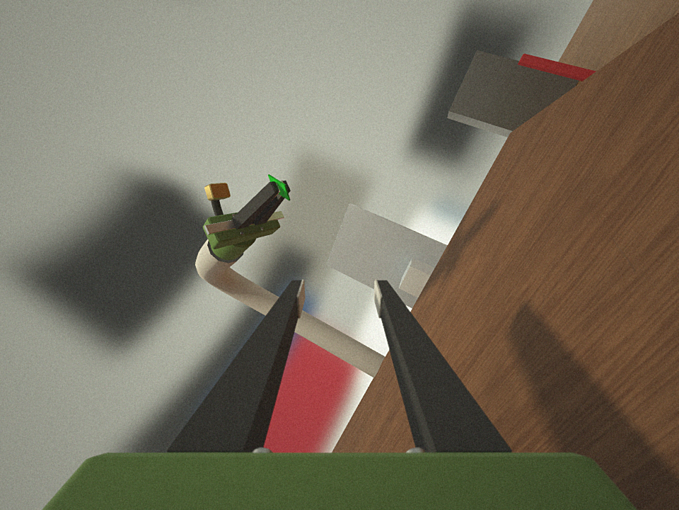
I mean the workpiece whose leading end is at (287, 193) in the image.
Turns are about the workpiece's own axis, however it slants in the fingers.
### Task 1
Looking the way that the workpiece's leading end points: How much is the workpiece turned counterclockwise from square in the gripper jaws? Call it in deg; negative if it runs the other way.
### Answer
-28
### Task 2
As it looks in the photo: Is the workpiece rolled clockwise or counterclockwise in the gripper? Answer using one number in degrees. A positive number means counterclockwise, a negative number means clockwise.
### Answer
28
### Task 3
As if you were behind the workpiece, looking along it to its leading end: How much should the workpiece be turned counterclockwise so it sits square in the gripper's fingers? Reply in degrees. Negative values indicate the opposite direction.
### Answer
28
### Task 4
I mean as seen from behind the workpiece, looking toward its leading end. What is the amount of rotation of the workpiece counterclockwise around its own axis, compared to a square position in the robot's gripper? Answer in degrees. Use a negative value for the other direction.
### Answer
-28
